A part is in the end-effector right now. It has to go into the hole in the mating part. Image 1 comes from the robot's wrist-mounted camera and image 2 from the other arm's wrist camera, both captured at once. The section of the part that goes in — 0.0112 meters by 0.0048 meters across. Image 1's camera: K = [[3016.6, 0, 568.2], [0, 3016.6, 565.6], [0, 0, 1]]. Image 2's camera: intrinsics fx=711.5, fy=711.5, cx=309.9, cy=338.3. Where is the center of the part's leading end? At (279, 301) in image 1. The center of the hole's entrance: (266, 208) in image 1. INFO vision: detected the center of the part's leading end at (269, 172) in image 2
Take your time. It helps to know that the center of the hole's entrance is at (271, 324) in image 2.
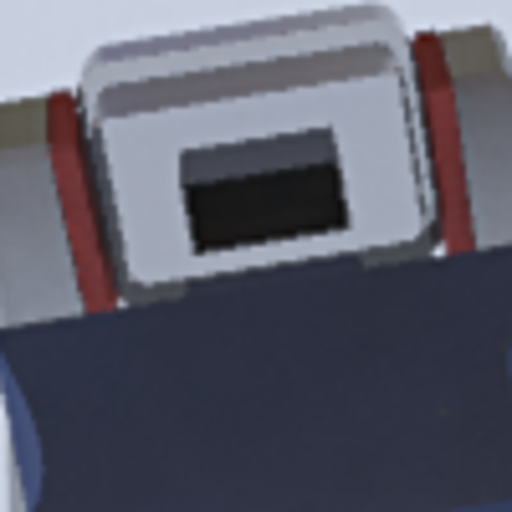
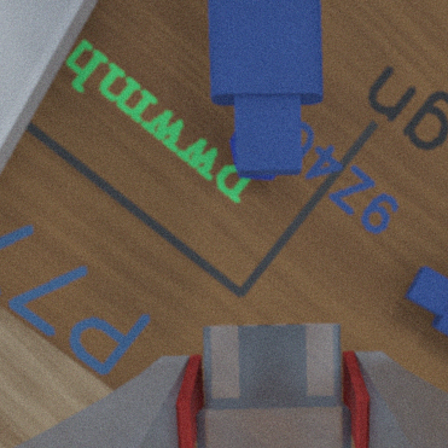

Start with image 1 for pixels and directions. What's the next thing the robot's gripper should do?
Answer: It's lined up and straight, so guide it straight in.
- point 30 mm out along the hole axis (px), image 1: (278, 313)
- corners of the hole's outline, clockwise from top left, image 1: (180, 185), (340, 159), (352, 230), (193, 256)
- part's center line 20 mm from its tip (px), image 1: (288, 387)
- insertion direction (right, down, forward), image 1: [-0.12, -0.33, 0.94]
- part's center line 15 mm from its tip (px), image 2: (267, 85)
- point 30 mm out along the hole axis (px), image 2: (268, 152)
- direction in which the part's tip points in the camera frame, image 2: [0.03, 1.00, 0.03]
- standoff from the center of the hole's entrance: 26.6 mm
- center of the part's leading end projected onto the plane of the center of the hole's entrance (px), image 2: (272, 324)
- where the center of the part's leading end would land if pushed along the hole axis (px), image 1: (268, 209)
